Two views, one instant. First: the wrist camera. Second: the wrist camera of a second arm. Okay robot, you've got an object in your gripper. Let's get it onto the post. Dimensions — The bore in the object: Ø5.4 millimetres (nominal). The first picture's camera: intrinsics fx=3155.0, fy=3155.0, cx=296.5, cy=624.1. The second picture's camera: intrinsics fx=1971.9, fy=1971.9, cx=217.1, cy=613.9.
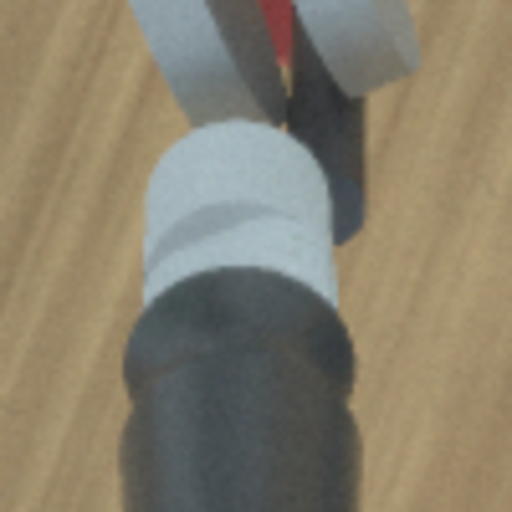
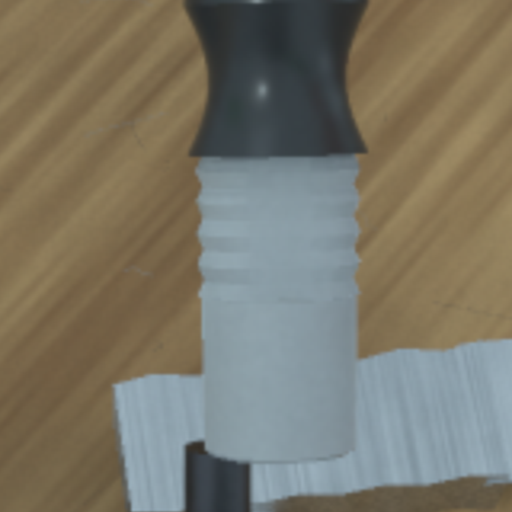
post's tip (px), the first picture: [325, 209]
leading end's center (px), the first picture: [237, 203]
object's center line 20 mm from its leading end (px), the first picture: [239, 358]
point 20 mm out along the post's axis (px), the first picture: [322, 353]
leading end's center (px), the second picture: [280, 449]
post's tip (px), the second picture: [217, 446]
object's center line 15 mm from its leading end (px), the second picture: [278, 243]
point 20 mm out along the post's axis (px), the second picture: [217, 175]
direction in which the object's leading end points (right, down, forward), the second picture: [0.02, 0.96, 0.27]
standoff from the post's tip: 0 mm
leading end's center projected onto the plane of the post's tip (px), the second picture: [280, 455]
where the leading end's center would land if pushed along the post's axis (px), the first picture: [237, 200]
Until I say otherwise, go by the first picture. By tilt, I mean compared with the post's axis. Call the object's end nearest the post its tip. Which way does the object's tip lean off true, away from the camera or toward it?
Toward
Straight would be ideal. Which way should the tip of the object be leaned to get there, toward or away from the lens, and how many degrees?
Away from the lens, 1.9°
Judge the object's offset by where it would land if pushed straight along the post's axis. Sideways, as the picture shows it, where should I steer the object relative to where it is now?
Further right
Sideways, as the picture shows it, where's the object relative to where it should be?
Too far left
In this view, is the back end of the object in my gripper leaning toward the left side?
No
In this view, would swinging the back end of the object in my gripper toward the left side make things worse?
No
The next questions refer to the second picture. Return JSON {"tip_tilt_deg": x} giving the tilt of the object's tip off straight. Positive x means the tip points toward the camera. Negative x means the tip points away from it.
{"tip_tilt_deg": 2.7}
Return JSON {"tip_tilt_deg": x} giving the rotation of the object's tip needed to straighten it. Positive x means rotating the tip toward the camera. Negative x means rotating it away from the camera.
{"tip_tilt_deg": -2.7}
